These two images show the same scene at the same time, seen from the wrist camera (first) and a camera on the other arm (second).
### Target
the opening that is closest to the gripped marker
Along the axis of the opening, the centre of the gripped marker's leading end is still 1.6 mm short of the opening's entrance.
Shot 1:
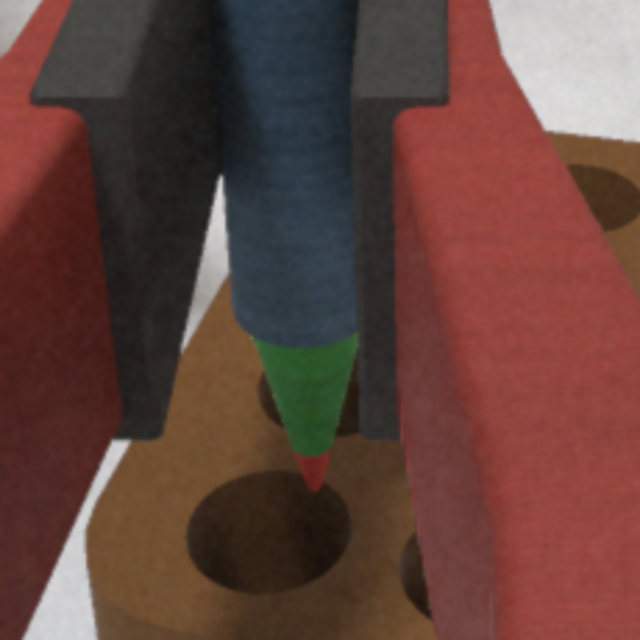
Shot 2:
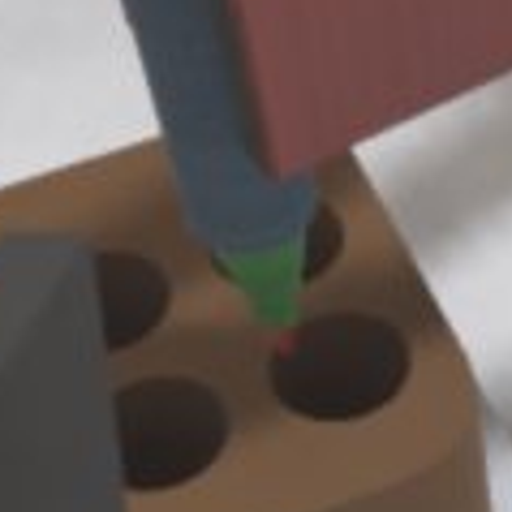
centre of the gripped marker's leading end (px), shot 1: (314, 486)
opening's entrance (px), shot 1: (269, 529)
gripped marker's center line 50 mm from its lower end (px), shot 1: (291, 3)
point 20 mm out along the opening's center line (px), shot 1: (257, 356)
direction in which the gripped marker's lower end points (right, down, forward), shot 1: [0.00, 0.88, 0.47]
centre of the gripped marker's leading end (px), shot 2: (286, 350)
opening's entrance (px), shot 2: (339, 365)
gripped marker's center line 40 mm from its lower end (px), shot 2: (214, 56)
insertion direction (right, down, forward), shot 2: [0.02, 0.61, 0.79]
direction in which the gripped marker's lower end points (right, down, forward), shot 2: [0.02, 0.61, 0.79]
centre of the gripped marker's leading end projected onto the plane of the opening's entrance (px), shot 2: (289, 361)
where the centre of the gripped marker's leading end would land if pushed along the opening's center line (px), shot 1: (314, 499)
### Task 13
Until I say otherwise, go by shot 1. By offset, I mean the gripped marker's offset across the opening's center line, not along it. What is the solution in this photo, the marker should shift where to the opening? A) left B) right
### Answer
A
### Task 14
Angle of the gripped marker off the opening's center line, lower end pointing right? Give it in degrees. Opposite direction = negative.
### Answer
0
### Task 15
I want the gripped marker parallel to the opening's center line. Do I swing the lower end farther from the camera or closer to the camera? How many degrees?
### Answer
0°
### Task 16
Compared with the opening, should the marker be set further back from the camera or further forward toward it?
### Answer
Further forward
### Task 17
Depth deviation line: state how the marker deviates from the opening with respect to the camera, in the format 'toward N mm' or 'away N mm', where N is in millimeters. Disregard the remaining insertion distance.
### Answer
away 3 mm
